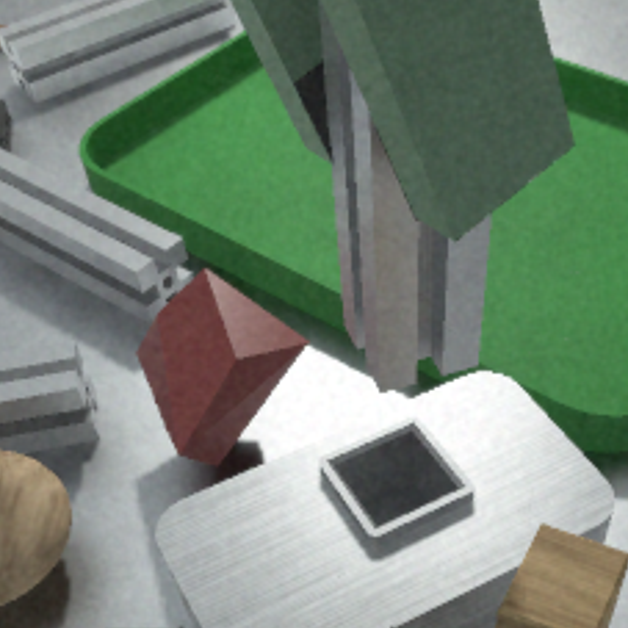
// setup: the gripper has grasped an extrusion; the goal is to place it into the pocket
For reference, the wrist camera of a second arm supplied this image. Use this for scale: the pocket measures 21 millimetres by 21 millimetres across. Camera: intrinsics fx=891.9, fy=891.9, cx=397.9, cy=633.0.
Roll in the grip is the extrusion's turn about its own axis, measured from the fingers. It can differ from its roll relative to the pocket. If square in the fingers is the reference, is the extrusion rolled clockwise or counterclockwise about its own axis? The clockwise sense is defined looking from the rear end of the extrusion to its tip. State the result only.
clockwise

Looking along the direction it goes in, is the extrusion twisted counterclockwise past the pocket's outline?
No.

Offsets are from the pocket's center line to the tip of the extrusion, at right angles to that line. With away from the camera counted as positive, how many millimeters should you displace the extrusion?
-1.8 mm

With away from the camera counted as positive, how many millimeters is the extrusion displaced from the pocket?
1.8 mm

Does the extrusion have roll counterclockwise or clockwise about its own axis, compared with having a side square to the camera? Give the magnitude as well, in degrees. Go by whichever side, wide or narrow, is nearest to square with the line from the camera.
22° counterclockwise

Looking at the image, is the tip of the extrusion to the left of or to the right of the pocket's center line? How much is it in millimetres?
4.2 mm right

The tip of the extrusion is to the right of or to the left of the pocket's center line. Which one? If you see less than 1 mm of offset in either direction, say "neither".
right

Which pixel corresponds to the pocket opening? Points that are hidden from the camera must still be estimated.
[395, 473]

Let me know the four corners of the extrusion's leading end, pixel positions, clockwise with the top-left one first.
[344, 324], [437, 298], [477, 365], [380, 394]

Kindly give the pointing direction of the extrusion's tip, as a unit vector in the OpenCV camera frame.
[0.01, 0.49, 0.87]

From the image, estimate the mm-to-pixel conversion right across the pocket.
4.4

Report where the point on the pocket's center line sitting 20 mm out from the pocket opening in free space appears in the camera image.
[391, 408]

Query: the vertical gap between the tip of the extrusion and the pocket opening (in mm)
34.9

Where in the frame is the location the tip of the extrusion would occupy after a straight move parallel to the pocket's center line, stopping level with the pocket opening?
[413, 466]
